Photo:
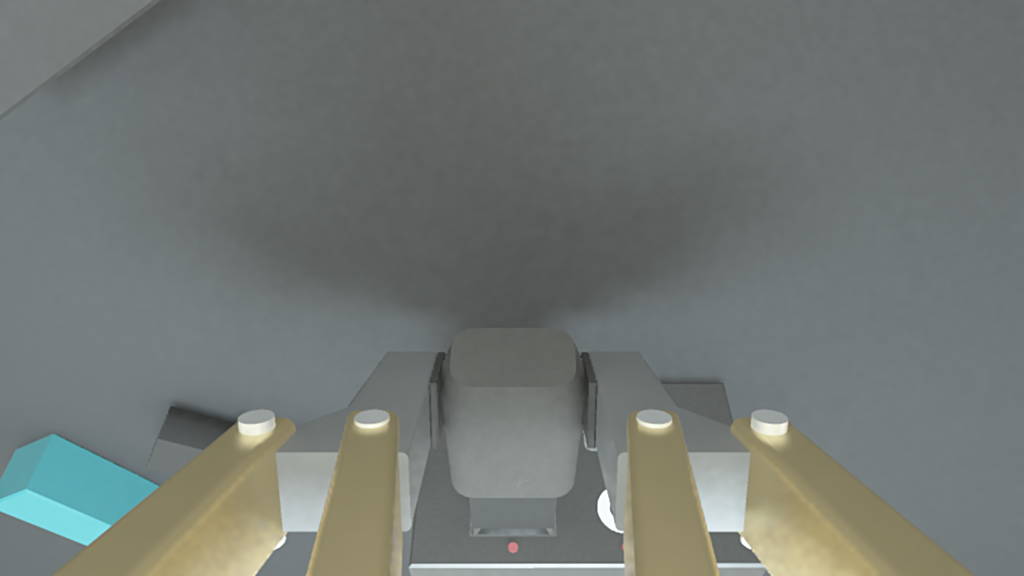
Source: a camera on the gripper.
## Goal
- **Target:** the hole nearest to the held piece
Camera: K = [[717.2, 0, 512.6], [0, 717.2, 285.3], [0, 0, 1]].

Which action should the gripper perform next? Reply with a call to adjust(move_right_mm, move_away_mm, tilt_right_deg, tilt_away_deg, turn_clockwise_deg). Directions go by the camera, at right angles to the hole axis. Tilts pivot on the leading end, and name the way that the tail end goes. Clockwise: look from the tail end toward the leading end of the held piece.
adjust(0.0, 0.1, 0, 0, 0)
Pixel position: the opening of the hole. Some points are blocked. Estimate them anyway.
(513, 508)
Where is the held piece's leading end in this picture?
(513, 504)
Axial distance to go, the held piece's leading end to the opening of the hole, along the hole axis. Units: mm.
2.3 mm
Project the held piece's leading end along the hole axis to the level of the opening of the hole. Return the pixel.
(513, 509)
